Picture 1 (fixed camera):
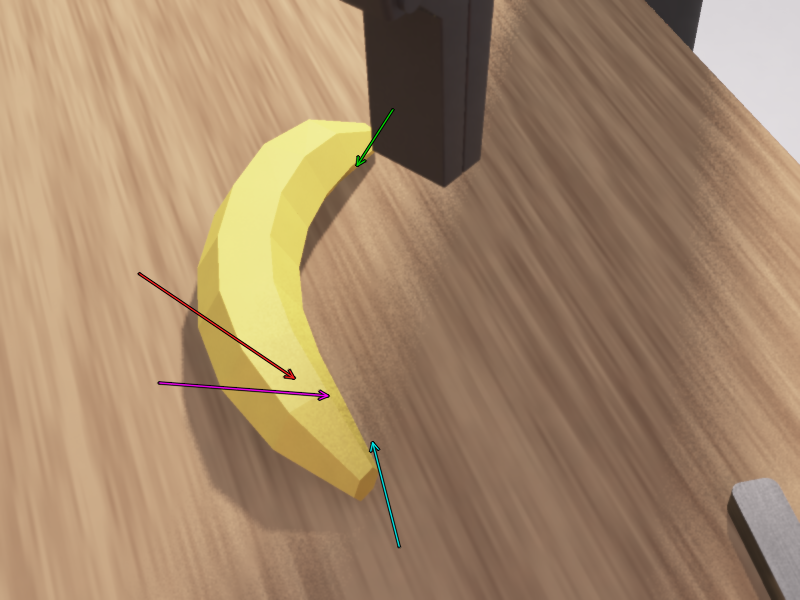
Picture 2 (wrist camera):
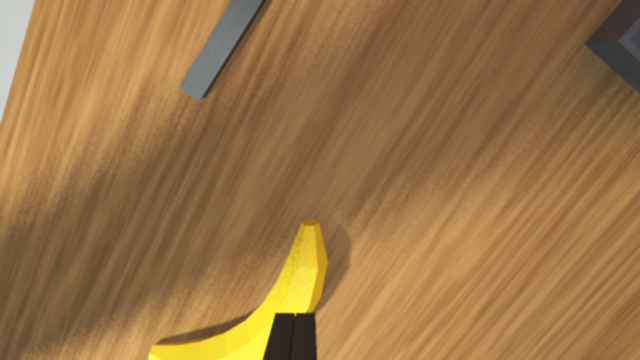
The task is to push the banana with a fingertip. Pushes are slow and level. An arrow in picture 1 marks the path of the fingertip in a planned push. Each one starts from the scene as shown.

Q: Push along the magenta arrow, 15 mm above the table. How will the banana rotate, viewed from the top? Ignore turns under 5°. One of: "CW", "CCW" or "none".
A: CCW

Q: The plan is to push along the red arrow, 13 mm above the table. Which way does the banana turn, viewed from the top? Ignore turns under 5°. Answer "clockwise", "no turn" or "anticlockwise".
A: anticlockwise
